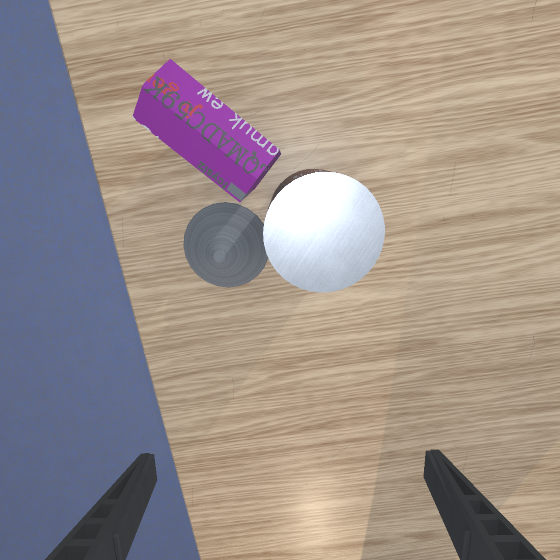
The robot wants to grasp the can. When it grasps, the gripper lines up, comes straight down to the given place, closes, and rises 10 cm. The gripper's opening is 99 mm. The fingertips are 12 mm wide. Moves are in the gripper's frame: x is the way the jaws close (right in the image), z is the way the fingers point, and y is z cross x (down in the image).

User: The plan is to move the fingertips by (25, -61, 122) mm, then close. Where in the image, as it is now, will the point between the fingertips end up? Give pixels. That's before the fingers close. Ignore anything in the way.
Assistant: (326, 239)

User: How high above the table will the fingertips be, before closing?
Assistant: 109 mm

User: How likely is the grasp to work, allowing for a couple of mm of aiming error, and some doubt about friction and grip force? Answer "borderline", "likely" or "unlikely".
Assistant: borderline
